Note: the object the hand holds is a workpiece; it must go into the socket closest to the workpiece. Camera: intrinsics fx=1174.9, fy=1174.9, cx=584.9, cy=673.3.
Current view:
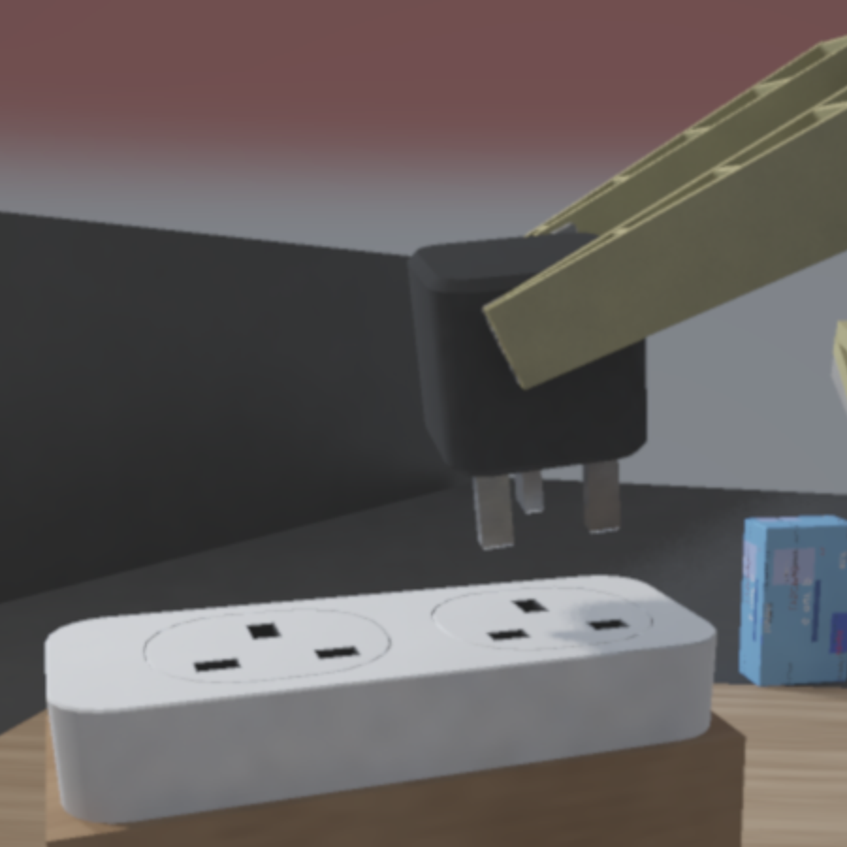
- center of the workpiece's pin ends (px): [538, 519]
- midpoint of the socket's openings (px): [542, 615]
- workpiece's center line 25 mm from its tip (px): [531, 400]
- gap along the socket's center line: 20.3 mm
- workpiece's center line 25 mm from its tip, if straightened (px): [540, 395]
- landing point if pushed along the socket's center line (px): [536, 612]
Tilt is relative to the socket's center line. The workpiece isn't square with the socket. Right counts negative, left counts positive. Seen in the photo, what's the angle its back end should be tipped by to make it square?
-4.4°
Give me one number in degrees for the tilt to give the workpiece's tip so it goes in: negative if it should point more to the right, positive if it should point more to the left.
+4.4°
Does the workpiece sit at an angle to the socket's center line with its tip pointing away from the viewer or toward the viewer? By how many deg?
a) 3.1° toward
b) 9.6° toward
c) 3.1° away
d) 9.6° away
d
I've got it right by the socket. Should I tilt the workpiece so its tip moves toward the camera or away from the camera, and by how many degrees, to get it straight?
Tip toward the camera, 9.6°
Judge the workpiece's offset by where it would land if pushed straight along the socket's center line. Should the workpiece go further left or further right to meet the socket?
right
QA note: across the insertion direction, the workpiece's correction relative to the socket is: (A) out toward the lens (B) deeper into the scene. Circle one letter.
A
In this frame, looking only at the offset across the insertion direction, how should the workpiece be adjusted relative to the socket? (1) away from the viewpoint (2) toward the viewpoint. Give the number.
2
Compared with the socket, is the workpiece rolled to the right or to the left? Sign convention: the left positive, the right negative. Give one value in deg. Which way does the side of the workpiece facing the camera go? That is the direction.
7.3
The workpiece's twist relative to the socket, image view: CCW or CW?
CW
